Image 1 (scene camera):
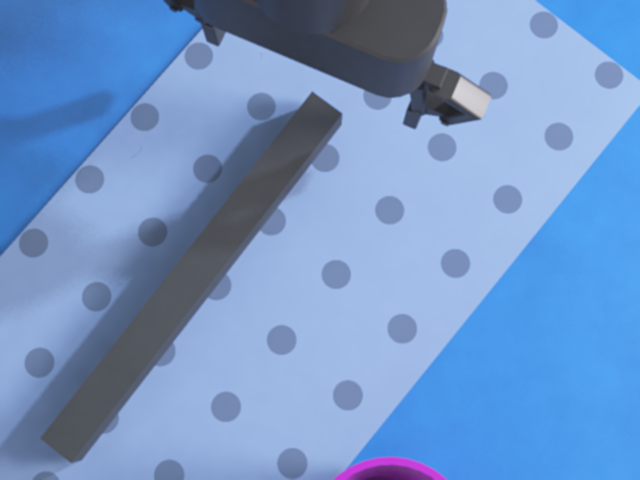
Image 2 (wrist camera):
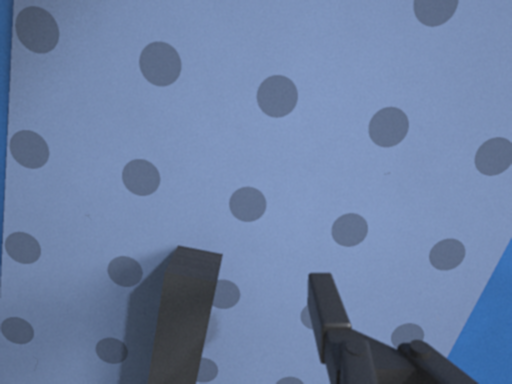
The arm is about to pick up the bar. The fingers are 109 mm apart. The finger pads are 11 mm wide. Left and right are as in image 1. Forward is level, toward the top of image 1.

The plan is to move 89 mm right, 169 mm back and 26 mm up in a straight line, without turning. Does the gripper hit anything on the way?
No.
